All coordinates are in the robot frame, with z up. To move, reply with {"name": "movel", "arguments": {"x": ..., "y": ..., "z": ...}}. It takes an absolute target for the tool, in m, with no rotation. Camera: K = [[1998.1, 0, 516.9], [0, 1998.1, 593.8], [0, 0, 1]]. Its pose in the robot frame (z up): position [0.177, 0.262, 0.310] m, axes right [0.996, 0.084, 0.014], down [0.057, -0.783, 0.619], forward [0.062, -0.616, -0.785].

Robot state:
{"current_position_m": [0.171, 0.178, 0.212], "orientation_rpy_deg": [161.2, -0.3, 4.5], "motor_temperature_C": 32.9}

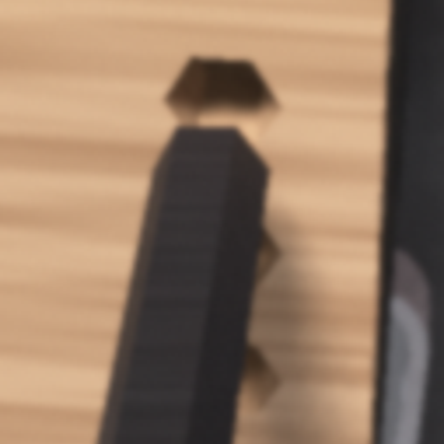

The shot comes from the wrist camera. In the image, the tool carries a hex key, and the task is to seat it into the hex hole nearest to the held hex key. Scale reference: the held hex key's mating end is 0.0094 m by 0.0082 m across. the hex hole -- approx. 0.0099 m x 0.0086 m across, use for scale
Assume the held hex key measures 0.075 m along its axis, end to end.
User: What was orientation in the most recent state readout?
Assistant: [161.2, -0.3, 4.5]
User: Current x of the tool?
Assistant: 0.171
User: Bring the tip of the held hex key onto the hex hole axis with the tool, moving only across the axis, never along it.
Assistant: {"name": "movel", "arguments": {"x": 0.171, "y": 0.178, "z": 0.212}}
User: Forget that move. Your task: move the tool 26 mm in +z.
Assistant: {"name": "movel", "arguments": {"x": 0.171, "y": 0.178, "z": 0.238}}
